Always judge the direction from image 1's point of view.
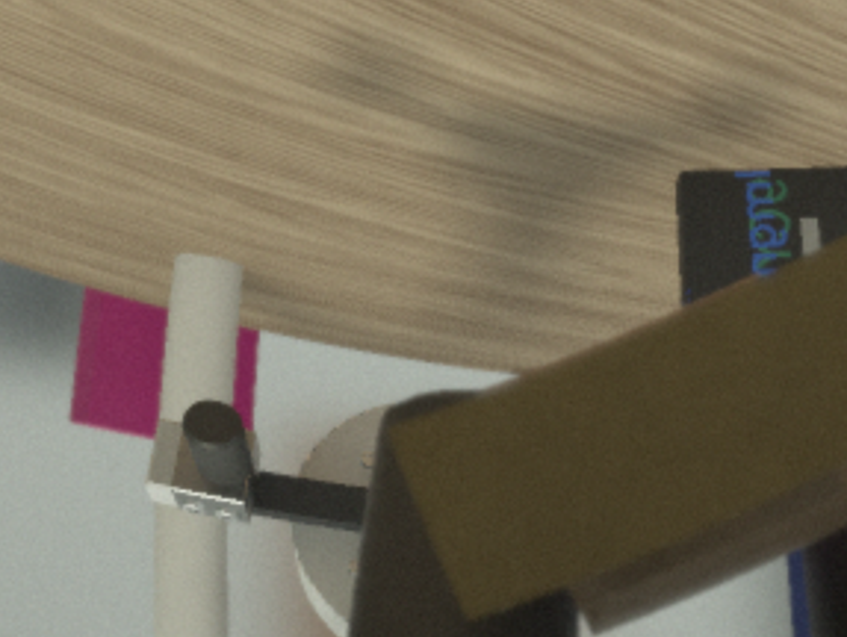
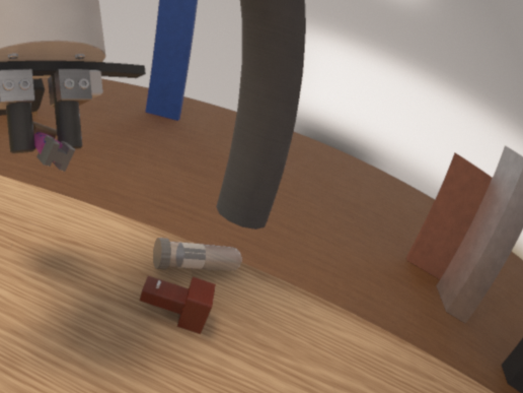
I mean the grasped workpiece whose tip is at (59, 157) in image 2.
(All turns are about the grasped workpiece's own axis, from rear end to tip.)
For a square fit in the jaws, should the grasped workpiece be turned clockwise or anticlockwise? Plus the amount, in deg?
23 deg clockwise
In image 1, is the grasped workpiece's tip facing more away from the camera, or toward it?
away
